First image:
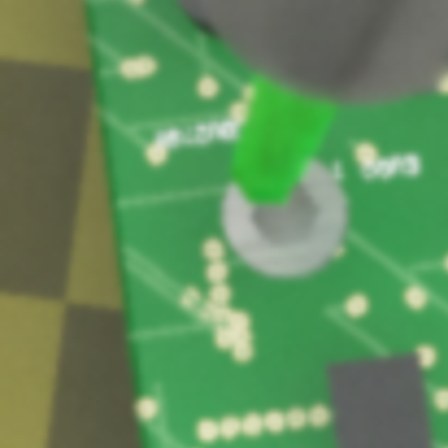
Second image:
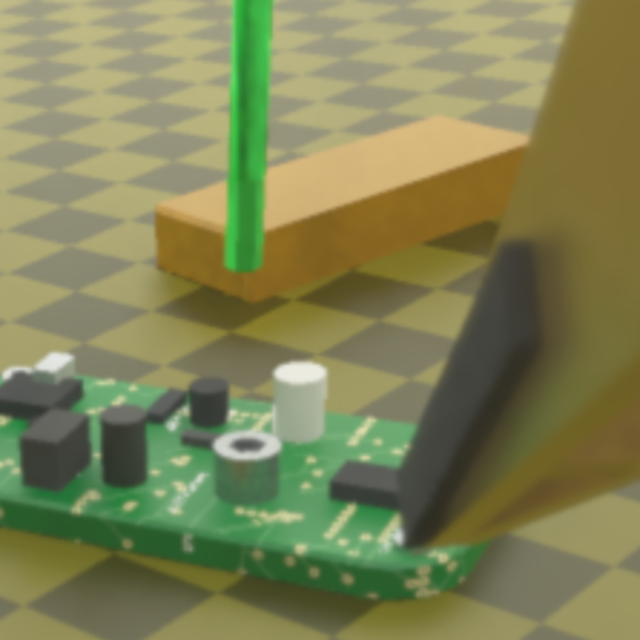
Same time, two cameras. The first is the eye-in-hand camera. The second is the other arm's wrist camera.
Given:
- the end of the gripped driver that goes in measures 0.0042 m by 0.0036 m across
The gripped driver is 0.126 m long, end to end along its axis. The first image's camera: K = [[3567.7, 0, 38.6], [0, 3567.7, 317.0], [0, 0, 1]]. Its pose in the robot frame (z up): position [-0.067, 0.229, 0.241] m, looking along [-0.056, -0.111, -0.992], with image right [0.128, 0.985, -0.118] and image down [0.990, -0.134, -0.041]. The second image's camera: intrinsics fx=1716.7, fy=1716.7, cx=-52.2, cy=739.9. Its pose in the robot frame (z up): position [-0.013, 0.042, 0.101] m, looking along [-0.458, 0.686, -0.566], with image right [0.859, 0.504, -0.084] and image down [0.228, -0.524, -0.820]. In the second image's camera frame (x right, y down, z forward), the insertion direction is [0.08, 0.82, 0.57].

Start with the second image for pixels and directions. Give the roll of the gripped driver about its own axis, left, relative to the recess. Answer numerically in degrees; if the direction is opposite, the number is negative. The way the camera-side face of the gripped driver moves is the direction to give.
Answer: 4

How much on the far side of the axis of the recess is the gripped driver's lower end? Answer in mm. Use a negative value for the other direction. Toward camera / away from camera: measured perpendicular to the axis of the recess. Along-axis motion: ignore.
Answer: 0.3

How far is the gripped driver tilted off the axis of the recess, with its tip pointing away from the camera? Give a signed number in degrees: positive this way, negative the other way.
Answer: -6
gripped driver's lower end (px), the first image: [264, 174]
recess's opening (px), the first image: [284, 213]
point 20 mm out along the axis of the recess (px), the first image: [267, 189]
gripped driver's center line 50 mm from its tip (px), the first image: [312, 50]
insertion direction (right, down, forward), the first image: [0.12, 0.04, 0.99]
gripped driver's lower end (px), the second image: [243, 268]
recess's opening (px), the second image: [247, 445]
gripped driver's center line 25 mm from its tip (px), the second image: [252, 30]
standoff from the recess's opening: 21.5 mm
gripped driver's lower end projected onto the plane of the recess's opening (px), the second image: [240, 443]
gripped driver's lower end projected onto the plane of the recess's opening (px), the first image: [283, 200]

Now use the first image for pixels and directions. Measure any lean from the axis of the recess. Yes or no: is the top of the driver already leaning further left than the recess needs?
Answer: no
